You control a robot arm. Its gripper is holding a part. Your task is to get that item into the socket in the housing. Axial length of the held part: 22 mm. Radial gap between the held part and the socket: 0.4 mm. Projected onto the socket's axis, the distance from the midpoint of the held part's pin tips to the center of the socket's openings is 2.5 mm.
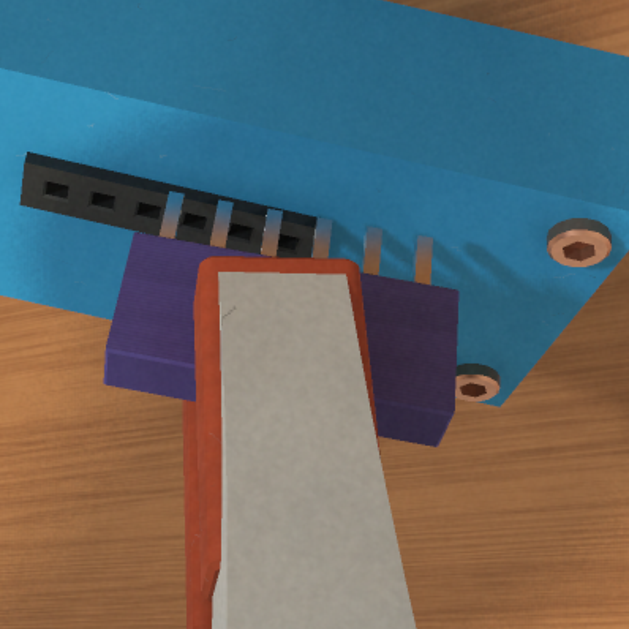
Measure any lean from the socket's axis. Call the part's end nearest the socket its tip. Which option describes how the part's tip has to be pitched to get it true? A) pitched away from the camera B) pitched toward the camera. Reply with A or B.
B

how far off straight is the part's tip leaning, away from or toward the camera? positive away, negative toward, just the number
+3°

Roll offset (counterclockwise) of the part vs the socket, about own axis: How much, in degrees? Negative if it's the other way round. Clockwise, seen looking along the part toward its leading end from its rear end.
+6

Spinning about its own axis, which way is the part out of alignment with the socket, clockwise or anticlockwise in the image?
It's out anticlockwise.

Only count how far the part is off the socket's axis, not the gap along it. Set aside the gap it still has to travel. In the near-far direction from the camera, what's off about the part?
It's too near the camera.
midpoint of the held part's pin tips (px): (299,219)
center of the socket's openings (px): (171,218)
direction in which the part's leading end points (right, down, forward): [0.18, -0.77, 0.61]
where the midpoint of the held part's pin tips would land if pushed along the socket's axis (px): (301,199)
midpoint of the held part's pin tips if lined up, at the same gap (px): (168,236)
